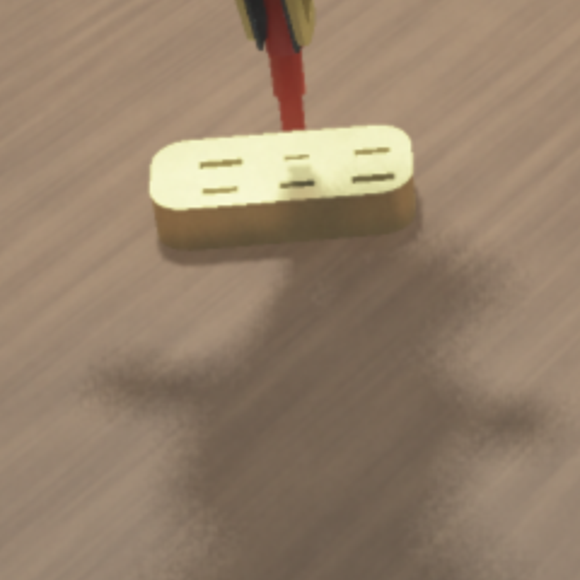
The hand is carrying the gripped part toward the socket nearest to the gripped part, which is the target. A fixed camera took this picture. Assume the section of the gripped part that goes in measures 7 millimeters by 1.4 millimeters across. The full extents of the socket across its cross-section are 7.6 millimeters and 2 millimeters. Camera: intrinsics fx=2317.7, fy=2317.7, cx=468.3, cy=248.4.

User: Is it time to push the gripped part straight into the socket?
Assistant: Yes. It's lined up and straight, so push it straight in.
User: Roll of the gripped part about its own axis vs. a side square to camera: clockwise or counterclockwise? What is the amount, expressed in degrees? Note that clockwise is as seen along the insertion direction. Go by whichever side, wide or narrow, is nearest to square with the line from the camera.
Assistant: Can't tell exactly from this view: somewhere between 31 deg clockwise and 9 deg counterclockwise. I'd look again from closer, or from another side.
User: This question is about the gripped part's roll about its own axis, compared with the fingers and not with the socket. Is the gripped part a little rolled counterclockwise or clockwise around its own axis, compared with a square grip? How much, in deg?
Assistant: Unclear from this view: probably between 4 deg clockwise and 37 deg counterclockwise. A closer look or another angle would help.
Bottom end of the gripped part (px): (293, 129)
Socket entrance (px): (296, 157)
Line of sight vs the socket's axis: 53 deg
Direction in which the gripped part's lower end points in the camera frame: [0.04, 0.77, 0.64]
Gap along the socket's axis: 10 mm
